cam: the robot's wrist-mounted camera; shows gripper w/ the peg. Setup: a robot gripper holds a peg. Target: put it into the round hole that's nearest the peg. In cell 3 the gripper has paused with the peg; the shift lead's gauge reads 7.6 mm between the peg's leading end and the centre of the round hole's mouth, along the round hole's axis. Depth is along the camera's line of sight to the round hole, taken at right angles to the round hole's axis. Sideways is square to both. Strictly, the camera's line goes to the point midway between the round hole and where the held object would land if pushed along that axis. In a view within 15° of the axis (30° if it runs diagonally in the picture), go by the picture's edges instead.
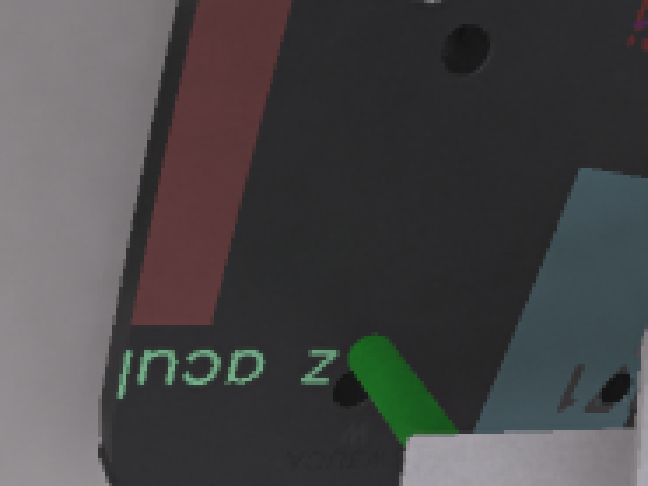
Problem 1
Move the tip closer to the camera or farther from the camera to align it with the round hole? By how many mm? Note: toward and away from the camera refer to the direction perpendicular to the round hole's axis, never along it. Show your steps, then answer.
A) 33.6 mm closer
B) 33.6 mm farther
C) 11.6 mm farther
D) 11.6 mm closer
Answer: Tip at (368, 351), round hole at (355, 389)
Gap along the axis ≈ 7.6 mm
Pushed straight in, it lands at (345, 321)
Its miss has a component of 60.3 px closer to the camera
Scale that way ≈ 5.21 px/mm
Offset = 60.3 / 5.21 = 11.6 mm
Final answer: C
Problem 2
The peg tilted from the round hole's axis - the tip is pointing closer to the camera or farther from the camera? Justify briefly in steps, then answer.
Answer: If it were straight, the peg would be seen about 43° from end-on
It's seen about 39° from end-on
Its rear end leans 43 - 39 = 4° closer to the camera, so its tip points farther from the camera
Final answer: Farther
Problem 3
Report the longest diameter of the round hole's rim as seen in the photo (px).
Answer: 46
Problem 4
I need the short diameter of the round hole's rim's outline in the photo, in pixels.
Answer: 33
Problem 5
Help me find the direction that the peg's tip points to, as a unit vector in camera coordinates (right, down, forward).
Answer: [-0.31, -0.61, 0.73]
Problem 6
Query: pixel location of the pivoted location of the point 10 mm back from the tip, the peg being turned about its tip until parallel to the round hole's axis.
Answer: (401, 395)
